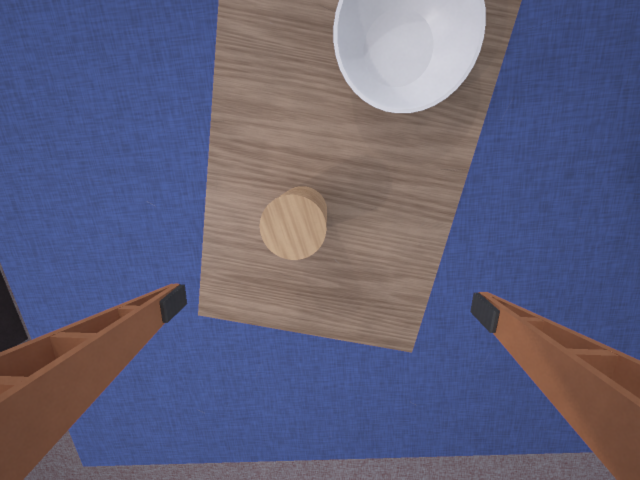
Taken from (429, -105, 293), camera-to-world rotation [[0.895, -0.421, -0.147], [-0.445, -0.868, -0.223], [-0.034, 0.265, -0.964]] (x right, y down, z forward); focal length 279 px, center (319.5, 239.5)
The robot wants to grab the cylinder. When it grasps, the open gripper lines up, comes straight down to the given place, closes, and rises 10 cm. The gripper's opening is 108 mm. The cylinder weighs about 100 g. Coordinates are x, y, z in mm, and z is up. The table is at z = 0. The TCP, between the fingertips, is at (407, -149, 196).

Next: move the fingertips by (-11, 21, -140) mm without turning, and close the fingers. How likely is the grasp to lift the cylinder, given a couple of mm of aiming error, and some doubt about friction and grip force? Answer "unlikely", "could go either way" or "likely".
could go either way

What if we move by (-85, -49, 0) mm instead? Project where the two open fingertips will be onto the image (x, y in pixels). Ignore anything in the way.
(95, 451) and (326, 461)

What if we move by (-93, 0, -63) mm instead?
(116, 306) and (281, 311)

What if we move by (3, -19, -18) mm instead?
(233, 306) and (471, 313)

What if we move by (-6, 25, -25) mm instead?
(172, 228) and (412, 233)

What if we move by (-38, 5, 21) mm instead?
(51, 355) and (382, 367)

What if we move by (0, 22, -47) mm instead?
(207, 219) and (412, 223)

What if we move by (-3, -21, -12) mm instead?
(219, 323) and (466, 330)

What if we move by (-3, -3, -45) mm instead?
(226, 264) and (425, 268)
